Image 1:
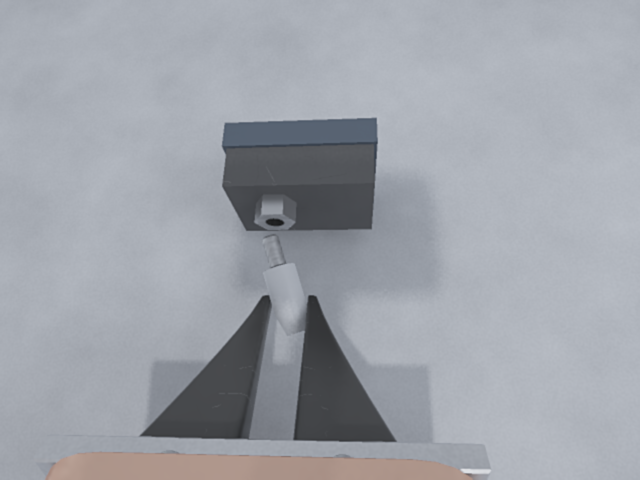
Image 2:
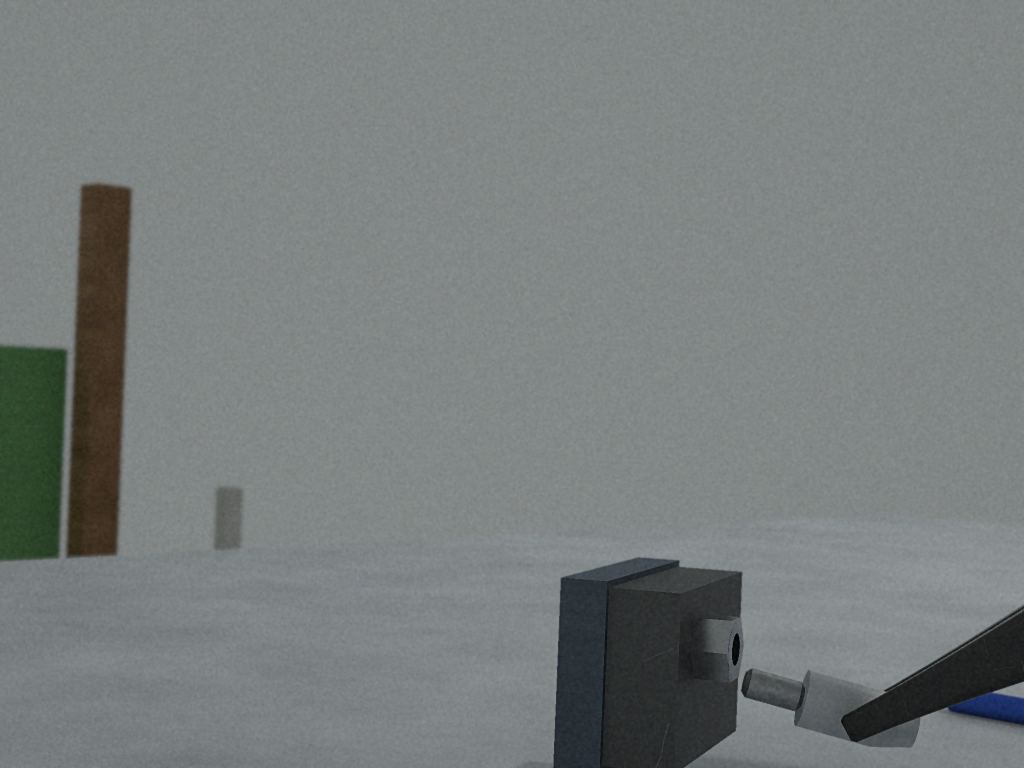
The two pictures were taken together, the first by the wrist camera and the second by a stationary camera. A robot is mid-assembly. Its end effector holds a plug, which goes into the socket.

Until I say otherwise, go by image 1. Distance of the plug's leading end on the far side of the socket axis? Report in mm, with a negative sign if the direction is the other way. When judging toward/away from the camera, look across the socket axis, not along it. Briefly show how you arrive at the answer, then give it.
Image 1: tip at [269, 236], socket at [274, 222]
Image 2: tip at [743, 681], socket at [735, 649]
Let g be the gap along the axis, d the offset away from image 1's camera, and s the offset to the right in image 1
s ≈ -1.4 mm
In image 1 it looks 4.6 mm out along the axis: 0.9 g + 0.43 d = 4.6
In image 2 it looks 5.7 mm across the axis (down is positive): 1.0 d + 0.05 s = 5.7
Solving: g = 2.4 mm, d = 5.8 mm
Final answer: 5.8
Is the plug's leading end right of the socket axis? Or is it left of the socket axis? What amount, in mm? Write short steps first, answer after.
Tip at [269, 236], socket at [274, 222]
Gap along the axis ≈ 2.4 mm
Pushed straight in, it lands at [269, 229]
Its miss has a component of 4.5 px left
Scale that way ≈ 3.14 px/mm
Offset = 4.5 / 3.14 = 1.4 mm
Final answer: 1.4 mm left
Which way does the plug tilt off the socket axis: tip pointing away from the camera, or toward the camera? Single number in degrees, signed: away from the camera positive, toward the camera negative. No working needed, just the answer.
-10
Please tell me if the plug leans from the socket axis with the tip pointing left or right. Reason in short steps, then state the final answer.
Tip at [269, 236]
30 mm back along its center line: [295, 326]
If it were straight, that would be at [263, 328]
The difference has a component of 33.1 px right
At about 3.29 px/mm, that's 33.1 / 3.29 = 10.1 mm
Its back end leans asin(10.1 / 30) = 20° that way, so its tip points left
Final answer: Left
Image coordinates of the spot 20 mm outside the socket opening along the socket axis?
[271, 283]
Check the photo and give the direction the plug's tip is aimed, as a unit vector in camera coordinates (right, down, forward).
[-0.29, -0.94, 0.19]
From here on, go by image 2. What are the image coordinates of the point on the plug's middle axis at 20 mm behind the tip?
[850, 711]
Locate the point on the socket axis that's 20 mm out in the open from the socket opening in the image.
[843, 659]
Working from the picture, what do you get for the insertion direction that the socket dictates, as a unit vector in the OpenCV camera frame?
[-0.93, -0.04, 0.37]
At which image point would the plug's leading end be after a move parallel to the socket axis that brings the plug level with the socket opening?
[731, 680]
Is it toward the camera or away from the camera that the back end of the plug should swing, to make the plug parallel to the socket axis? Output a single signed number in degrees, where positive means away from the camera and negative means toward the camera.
-19
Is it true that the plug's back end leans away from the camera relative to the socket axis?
Yes
